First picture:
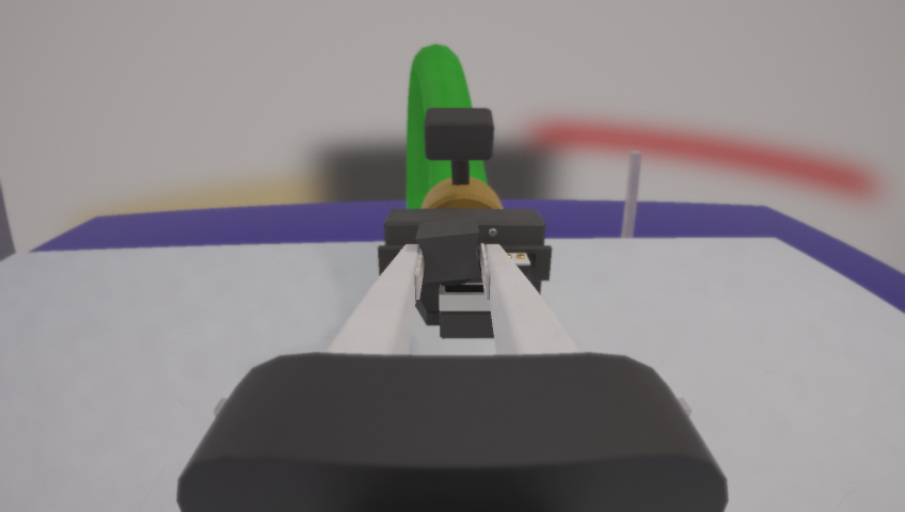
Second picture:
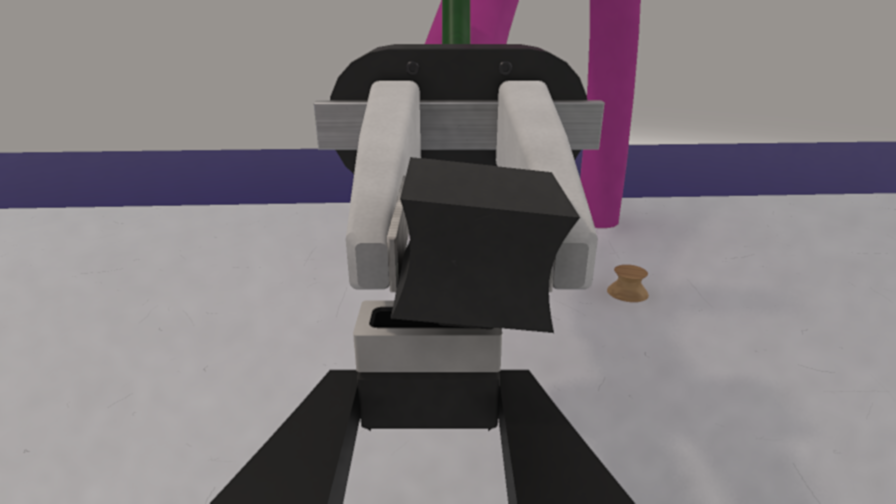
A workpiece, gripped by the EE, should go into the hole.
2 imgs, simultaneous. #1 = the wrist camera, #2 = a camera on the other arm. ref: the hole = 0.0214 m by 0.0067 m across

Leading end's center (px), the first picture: x=454, y=284
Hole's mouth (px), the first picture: x=469, y=288
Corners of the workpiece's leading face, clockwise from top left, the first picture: x=443, y=284, x=464, y=282, x=464, y=284, x=443, y=286
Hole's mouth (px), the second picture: x=428, y=317
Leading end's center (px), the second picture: x=465, y=323
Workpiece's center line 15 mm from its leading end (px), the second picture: x=475, y=251
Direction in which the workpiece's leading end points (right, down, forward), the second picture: [-0.11, 0.90, 0.41]
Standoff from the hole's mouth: 0.7 mm
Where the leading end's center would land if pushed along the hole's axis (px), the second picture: x=465, y=326
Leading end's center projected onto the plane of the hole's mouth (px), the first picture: x=454, y=285
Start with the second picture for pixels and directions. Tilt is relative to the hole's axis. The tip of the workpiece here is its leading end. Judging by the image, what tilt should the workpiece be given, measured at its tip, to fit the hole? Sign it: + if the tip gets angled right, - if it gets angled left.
6°
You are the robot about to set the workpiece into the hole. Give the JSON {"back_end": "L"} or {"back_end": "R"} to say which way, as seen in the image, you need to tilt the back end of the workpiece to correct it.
{"back_end": "L"}
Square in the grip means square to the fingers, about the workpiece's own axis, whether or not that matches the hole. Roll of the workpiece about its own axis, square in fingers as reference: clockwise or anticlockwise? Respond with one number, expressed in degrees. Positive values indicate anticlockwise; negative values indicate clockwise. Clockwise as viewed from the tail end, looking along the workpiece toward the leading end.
0
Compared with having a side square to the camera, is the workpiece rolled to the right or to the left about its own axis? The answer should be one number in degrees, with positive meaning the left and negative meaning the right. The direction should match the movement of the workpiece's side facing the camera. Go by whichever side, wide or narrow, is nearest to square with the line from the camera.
-6
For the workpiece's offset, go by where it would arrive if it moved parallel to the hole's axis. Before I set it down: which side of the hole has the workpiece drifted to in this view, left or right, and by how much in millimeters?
Right, 7.1 millimeters
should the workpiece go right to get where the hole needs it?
no
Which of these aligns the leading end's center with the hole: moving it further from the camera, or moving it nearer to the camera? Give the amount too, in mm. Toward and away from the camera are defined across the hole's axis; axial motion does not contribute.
3.5 mm further
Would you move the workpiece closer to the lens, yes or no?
No
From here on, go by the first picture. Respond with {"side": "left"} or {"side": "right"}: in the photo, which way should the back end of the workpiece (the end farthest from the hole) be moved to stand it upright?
{"side": "right"}
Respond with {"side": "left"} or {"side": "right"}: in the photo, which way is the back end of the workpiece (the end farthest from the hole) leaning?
{"side": "left"}
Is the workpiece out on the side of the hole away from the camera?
Yes
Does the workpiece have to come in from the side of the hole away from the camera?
Yes
